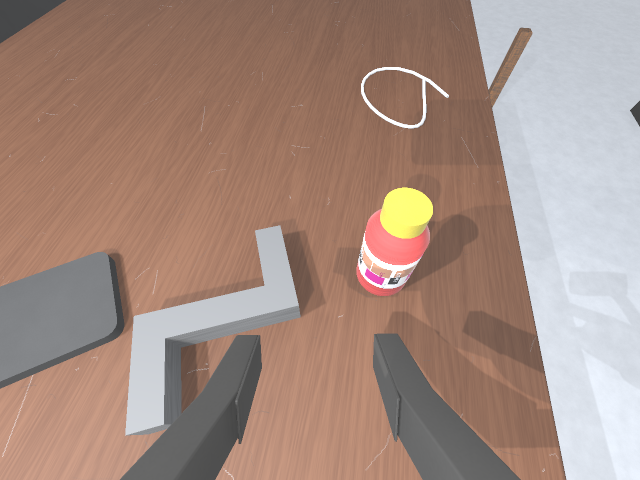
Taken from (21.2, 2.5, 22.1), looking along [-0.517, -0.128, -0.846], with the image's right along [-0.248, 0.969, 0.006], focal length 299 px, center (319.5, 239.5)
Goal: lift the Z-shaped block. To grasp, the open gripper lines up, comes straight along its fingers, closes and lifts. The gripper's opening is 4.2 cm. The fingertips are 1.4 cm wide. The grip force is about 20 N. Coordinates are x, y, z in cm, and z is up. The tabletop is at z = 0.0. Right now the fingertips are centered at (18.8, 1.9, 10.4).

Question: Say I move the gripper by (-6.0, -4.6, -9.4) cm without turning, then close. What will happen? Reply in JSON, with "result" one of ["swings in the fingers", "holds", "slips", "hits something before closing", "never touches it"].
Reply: {"result": "hits something before closing"}

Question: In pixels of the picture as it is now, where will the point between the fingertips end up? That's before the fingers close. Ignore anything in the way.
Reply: (279, 283)

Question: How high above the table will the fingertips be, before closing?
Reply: 1.0 cm

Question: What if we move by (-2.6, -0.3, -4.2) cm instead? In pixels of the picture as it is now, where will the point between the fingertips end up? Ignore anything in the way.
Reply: (323, 317)

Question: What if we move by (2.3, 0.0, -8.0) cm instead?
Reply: (307, 423)

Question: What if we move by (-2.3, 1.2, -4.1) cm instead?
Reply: (349, 330)

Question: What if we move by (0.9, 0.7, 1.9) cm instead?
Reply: (331, 372)

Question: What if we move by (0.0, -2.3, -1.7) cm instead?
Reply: (266, 345)

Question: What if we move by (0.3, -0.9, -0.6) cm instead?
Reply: (294, 356)

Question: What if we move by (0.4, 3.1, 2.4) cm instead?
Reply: (418, 375)

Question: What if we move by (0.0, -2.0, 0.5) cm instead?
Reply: (265, 334)
